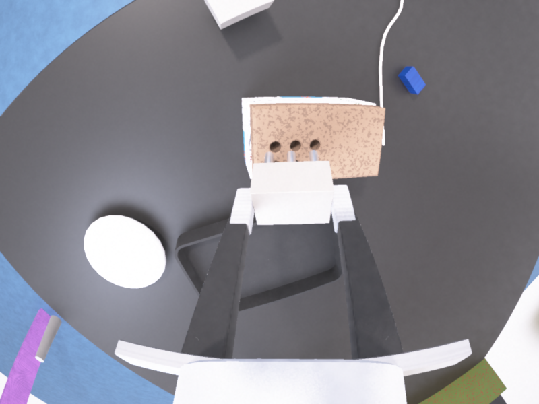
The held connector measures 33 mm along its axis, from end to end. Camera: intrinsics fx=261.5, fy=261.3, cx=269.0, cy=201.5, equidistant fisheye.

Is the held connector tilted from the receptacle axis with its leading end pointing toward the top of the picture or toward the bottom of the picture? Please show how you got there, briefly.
Leading end at (291, 162)
30 mm back along its center line: (292, 204)
If it were straight, that would be at (308, 182)
The difference has a component of 24.5 px toward the bottom of the picture
At about 1.95 px/mm, that's 24.5 / 1.95 = 12.6 mm
Its back end leans asin(12.6 / 30) = 25° that way, so its leading end points toward the top of the picture
Answer: Up

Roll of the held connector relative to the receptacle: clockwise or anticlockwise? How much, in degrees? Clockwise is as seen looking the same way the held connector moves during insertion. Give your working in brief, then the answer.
Across its leading end, its midline runs from (267, 163) to (316, 161)
Matched to the receptacle, that would run from (267, 161) to (315, 163)
So it's rolled about 6° anticlockwise
Answer: Anticlockwise, 6°

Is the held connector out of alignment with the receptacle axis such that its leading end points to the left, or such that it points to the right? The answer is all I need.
Right

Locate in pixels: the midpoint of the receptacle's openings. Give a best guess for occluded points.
(295, 156)

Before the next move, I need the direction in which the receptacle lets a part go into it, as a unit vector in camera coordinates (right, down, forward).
[-0.18, -0.44, 0.88]

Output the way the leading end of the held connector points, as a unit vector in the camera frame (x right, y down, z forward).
[0.04, -0.78, 0.63]

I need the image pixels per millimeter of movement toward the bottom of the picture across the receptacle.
1.6

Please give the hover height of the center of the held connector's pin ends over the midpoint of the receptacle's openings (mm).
8.2 mm

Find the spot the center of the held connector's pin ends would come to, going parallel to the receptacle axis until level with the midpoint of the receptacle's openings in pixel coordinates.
(288, 158)

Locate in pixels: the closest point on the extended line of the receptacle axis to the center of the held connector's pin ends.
(299, 160)
